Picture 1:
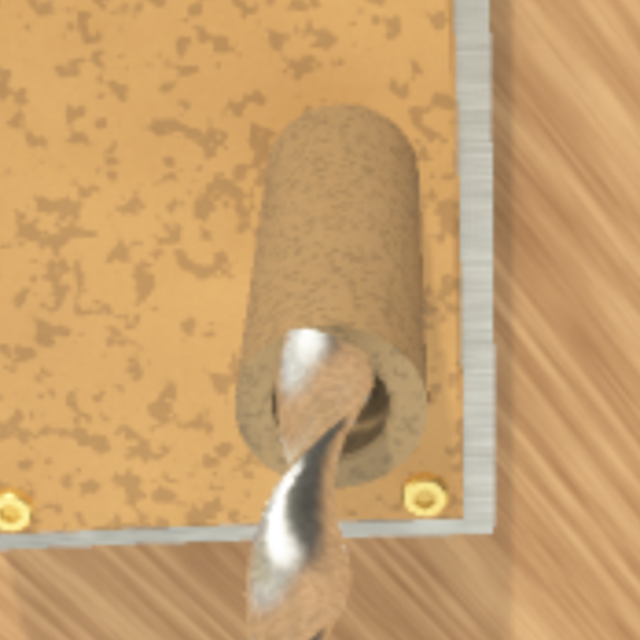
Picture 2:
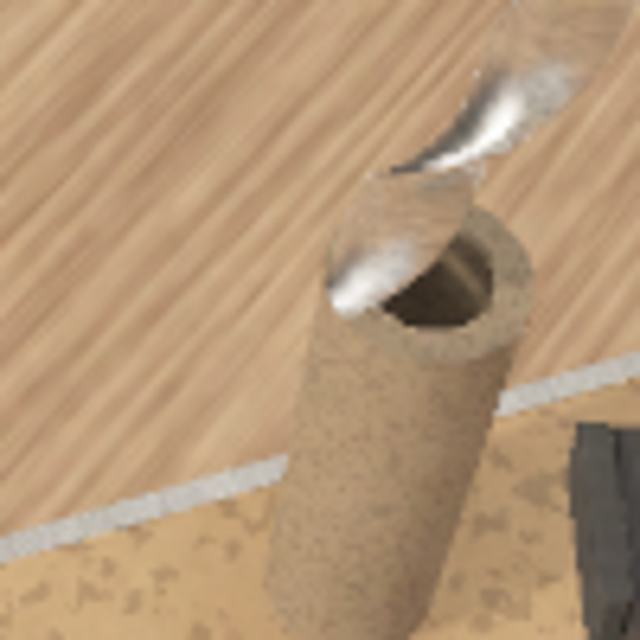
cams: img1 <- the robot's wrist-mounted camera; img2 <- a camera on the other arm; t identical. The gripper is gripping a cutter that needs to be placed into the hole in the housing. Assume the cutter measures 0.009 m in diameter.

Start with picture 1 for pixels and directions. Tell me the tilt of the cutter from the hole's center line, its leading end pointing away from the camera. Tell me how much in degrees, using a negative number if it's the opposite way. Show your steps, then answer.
Leading end at (329, 349)
30 mm back along its center line: (292, 621)
If it were straight, that would be at (319, 534)
The difference has a component of 103.1 px away from the camera
At about 9.69 px/mm, that's 103.1 / 9.69 = 10.6 mm
Its rear end leans asin(10.6 / 30) = 21° that way, so its leading end points towards the camera
Final answer: -21
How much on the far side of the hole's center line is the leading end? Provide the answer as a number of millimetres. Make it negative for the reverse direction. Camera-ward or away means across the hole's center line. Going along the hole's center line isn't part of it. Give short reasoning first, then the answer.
Picture 1: leading end at (329, 349), hole at (331, 409)
Picture 2: leading end at (349, 278), hole at (430, 274)
Let g be the gap along the axis, d the offset away from picture 1's camera, and s the offset to the right in picture 1
s ≈ -0.4 mm
In picture 1 it looks -5.6 mm out along the axis: 0.52 g + 0.85 d = -5.6
In picture 2 it looks -6.6 mm across the axis (right is positive): 0.86 d - 0.51 s = -6.6
Solving: g = 2.2 mm, d = -7.9 mm
Final answer: -7.9
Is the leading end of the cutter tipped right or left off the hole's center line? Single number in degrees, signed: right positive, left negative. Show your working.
Leading end at (329, 349)
30 mm back along its center line: (292, 621)
If it were straight, that would be at (319, 534)
The difference has a component of 22.7 px left
At about 12.26 px/mm, that's 22.7 / 12.26 = 1.9 mm
Its rear end leans asin(1.9 / 30) = 4° that way, so its leading end points right
Final answer: 4
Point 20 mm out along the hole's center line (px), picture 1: (325, 527)
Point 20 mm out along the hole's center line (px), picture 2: (469, 129)
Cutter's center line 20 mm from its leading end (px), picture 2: (467, 139)
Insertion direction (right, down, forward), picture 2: [-0.06, 0.59, 0.80]
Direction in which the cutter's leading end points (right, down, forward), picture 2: [-0.42, 0.56, 0.71]
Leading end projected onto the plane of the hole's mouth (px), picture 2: (346, 293)
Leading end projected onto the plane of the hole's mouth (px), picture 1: (330, 338)
